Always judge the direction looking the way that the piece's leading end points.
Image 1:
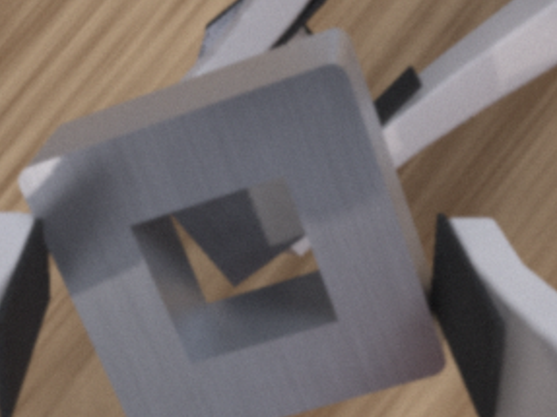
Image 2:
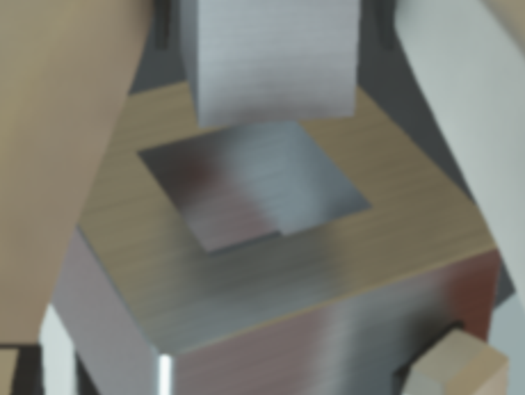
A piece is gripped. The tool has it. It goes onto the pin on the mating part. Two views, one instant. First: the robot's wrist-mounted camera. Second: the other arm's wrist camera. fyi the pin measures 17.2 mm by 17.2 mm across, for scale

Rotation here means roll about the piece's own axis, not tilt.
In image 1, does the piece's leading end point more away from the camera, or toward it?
Away

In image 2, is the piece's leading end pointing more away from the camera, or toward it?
Toward

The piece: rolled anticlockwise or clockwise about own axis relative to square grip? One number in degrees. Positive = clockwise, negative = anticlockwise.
-22
